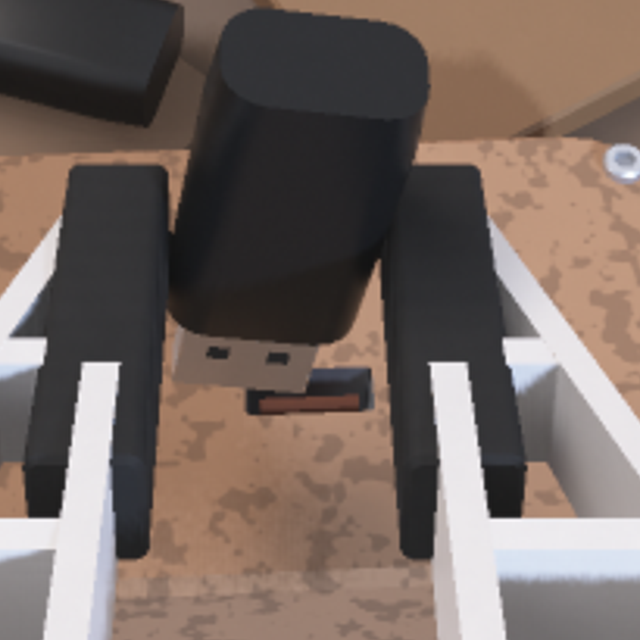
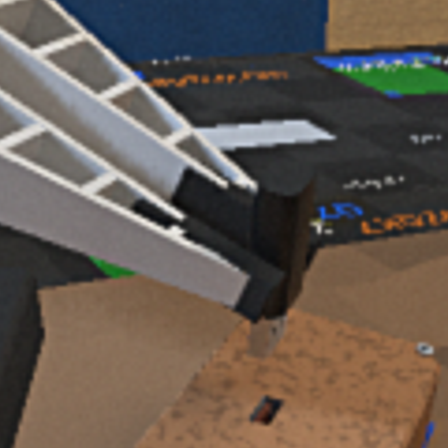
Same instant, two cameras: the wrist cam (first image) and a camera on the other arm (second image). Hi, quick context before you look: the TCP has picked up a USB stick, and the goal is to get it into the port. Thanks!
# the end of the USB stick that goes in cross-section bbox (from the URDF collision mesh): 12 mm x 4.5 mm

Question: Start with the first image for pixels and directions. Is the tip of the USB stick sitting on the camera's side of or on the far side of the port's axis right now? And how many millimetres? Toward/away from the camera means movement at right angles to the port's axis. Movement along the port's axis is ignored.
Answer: 5 mm to the camera's side

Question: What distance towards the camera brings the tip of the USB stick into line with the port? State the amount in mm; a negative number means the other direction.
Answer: -5

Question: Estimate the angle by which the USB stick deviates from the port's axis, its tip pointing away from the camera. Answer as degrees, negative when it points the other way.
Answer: 0

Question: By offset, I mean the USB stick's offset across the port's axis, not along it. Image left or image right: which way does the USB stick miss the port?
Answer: Image left

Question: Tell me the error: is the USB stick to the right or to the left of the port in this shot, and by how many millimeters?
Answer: To the left, 7 millimeters
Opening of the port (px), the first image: [309, 390]
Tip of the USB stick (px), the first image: [238, 367]
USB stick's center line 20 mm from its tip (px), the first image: [275, 239]
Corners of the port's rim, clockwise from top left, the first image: [243, 371], [371, 366], [375, 410], [245, 416]
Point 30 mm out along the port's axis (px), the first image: [314, 206]
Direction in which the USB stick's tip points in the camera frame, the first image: [-0.16, 0.65, 0.74]
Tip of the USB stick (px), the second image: [265, 344]
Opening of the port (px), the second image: [266, 410]
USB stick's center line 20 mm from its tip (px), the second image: [275, 268]
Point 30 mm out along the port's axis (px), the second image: [289, 285]
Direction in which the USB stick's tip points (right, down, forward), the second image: [-0.13, 0.87, 0.48]
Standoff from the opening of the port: 12 mm
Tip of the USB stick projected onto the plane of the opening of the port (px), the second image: [257, 391]
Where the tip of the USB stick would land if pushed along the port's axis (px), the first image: [240, 433]
